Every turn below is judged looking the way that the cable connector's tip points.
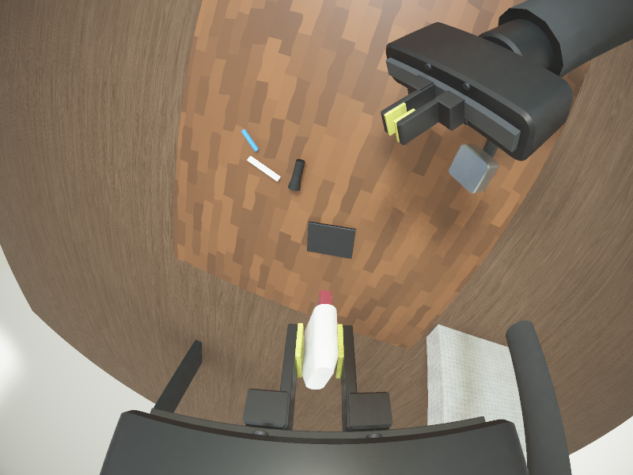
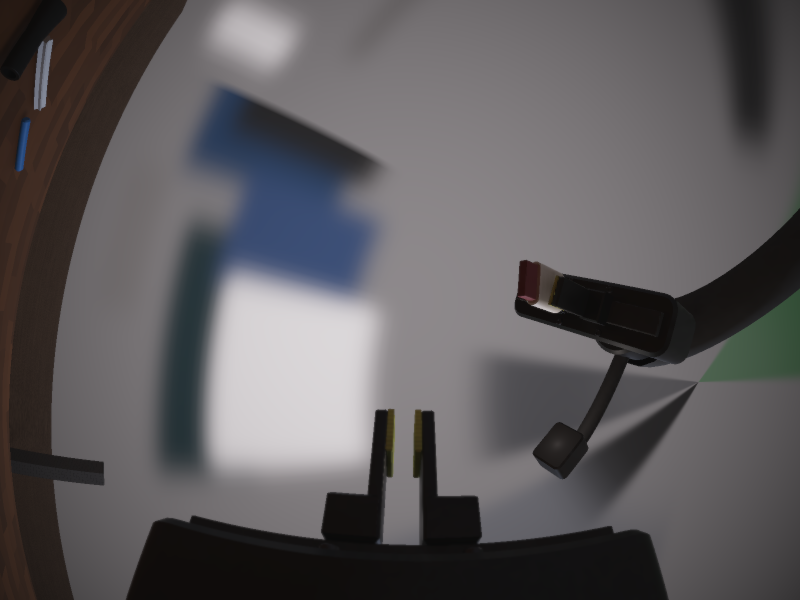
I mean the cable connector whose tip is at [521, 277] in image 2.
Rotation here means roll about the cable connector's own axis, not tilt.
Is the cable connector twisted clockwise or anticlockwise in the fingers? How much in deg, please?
Clockwise, 15.7°
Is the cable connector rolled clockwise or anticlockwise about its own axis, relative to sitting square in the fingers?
Clockwise
